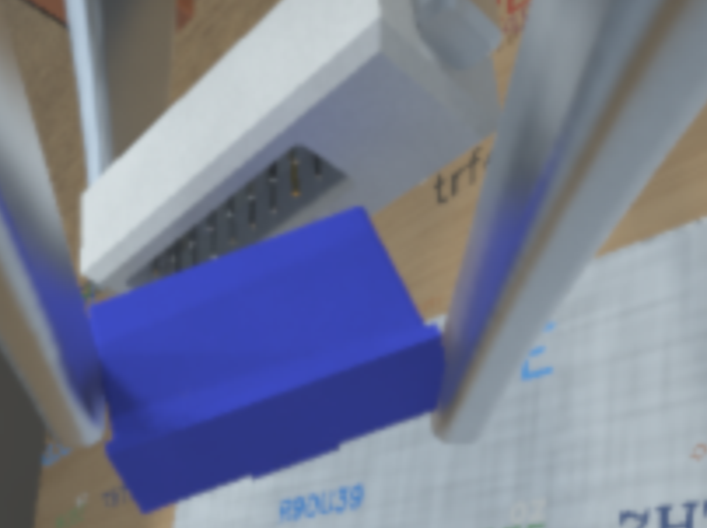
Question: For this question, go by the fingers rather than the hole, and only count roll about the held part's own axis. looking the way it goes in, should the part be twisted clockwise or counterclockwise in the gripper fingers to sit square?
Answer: clockwise
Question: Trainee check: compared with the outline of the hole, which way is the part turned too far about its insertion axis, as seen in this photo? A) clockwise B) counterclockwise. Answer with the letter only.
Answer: A
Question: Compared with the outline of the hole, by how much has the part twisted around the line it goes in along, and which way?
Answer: Clockwise, 35°.
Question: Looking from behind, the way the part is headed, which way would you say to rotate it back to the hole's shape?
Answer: Counterclockwise.
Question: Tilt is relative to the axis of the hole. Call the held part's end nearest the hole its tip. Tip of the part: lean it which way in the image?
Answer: Right
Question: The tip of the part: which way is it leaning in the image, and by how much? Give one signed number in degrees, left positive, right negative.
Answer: 11°
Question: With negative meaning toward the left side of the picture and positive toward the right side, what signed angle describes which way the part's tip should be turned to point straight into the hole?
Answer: +11°
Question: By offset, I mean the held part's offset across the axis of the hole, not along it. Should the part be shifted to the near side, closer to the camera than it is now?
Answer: No
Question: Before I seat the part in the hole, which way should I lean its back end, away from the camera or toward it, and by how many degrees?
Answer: Away from the camera, by 18 degrees.
